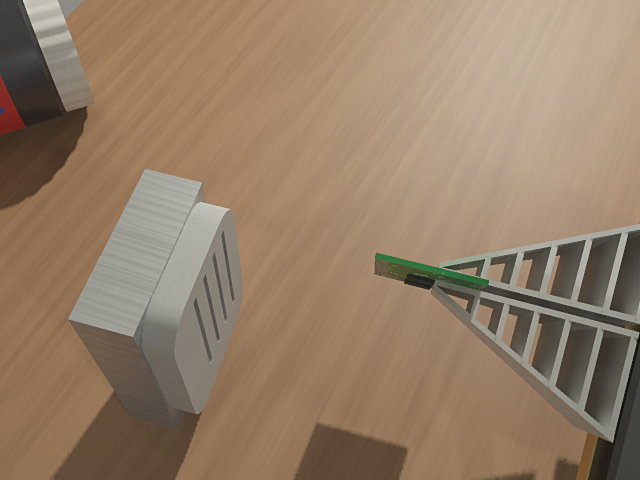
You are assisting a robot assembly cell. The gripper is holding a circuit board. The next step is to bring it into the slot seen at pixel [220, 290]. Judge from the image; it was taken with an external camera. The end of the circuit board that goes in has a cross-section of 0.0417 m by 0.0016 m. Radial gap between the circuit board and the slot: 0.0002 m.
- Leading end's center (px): (375, 264)
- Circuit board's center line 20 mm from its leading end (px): (441, 280)
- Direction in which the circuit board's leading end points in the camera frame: [-0.97, -0.24, 0.11]
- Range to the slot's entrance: 20.5 cm
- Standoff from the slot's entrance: 42.3 mm
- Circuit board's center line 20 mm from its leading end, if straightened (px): (441, 280)
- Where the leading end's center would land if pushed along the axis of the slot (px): (240, 231)
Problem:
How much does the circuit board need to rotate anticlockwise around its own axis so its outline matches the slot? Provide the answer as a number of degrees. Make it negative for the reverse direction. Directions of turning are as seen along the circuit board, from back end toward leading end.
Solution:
-24
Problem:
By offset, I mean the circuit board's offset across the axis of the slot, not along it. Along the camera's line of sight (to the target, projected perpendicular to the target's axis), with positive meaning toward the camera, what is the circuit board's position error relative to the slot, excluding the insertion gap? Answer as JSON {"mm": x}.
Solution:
{"mm": -5.2}
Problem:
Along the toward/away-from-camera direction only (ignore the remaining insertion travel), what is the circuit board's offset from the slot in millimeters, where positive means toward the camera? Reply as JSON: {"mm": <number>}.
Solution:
{"mm": -5.2}
